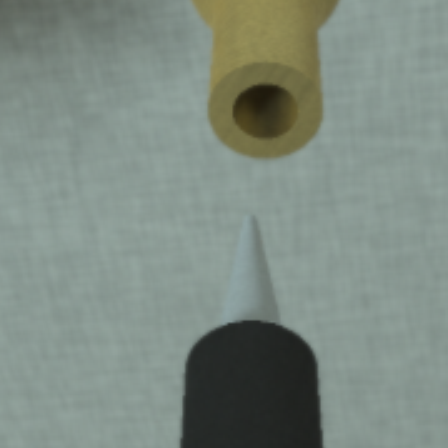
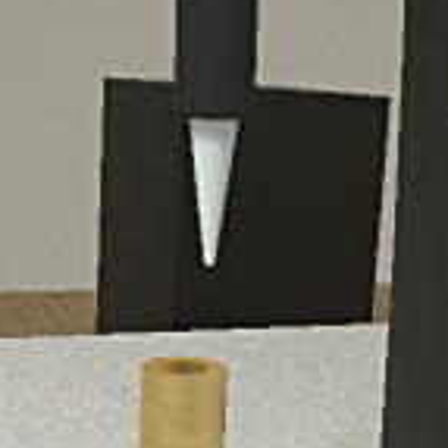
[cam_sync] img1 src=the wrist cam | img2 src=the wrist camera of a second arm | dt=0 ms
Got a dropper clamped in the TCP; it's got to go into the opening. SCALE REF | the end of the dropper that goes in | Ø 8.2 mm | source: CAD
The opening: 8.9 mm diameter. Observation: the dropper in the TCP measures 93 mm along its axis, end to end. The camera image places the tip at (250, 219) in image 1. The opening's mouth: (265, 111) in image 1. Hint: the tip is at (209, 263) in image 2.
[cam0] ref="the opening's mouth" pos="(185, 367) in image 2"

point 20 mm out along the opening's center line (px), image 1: (265, 202)
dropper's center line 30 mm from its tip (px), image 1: (251, 399)
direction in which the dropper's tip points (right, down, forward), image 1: [-0.01, -0.52, 0.85]
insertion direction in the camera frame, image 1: [0.01, -0.54, 0.84]
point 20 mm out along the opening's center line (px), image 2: (190, 258)
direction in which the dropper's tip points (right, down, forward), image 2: [-0.03, 0.98, 0.20]
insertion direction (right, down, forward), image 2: [-0.06, 0.98, 0.21]
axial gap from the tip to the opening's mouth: 19 mm
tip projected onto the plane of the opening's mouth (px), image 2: (204, 370)
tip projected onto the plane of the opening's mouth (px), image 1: (251, 130)
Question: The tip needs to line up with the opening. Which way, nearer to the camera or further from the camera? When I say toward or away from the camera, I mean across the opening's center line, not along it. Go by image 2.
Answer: further
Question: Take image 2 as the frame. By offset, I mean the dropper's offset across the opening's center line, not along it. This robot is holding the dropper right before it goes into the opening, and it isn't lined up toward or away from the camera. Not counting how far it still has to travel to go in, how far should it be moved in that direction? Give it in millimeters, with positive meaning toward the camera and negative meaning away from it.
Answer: -1 mm
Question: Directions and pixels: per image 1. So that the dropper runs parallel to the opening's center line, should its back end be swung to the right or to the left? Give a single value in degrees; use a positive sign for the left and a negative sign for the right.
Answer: 0.9
